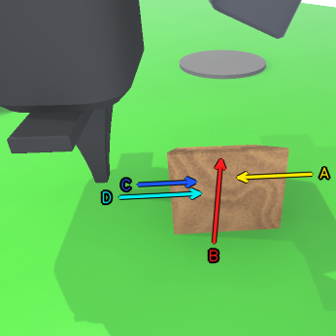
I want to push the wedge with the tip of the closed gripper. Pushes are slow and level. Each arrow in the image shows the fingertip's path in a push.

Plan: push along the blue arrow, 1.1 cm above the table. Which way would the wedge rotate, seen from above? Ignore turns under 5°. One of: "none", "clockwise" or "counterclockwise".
none
